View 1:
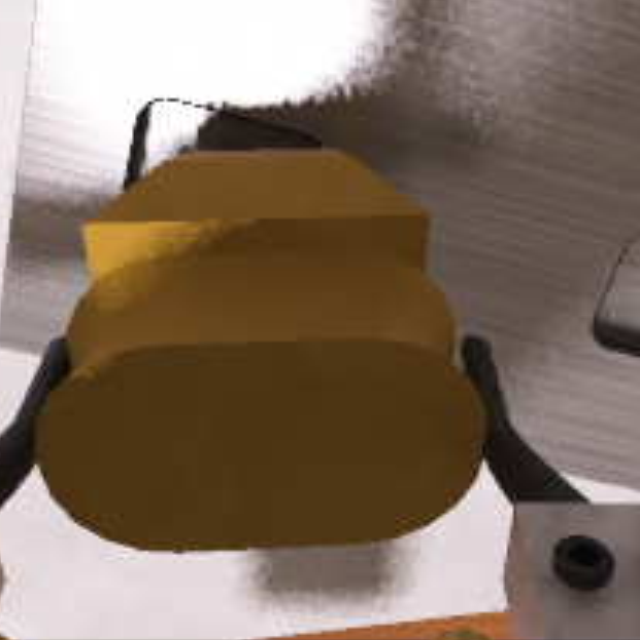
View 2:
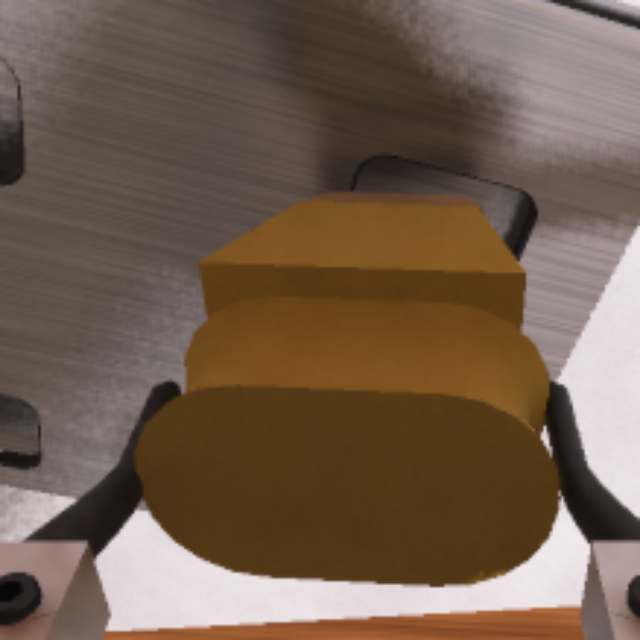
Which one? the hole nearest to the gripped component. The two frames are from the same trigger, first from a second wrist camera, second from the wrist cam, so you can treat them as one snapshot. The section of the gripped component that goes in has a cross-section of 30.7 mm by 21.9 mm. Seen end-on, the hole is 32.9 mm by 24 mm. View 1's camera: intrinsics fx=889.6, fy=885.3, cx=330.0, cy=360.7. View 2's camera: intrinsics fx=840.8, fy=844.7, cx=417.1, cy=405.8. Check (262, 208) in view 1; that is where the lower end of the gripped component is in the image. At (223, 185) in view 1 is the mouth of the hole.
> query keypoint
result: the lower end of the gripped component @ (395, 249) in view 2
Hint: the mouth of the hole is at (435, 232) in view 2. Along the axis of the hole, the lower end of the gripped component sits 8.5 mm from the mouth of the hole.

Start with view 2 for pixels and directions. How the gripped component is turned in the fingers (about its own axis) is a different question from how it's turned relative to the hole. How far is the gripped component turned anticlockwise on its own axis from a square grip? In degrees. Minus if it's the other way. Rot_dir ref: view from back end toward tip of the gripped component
0
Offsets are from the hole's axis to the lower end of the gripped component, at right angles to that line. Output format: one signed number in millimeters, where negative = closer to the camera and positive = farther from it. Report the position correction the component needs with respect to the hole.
1.3
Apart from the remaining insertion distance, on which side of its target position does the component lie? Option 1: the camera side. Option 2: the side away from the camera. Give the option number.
1
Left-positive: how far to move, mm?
-7.2 mm
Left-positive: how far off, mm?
7.2 mm
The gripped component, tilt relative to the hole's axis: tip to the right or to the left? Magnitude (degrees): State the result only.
right, 3 degrees
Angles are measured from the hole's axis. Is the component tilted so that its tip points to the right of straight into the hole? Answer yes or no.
yes
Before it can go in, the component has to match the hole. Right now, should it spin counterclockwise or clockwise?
clockwise
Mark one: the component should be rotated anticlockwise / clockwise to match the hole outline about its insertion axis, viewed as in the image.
clockwise
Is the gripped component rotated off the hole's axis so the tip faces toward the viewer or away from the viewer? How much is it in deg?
away, 8 degrees
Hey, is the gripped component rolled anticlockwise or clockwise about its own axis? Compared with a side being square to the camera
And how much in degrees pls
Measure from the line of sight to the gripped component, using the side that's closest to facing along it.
anticlockwise, 11 degrees
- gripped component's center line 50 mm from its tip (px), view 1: (264, 377)
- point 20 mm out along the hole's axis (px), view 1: (213, 219)
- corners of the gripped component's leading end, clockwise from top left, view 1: (169, 151), (348, 147), (346, 259), (181, 264)
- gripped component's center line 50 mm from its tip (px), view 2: (361, 418)
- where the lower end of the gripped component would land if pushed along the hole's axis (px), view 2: (397, 224)
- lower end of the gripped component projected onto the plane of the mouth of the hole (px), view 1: (264, 194)
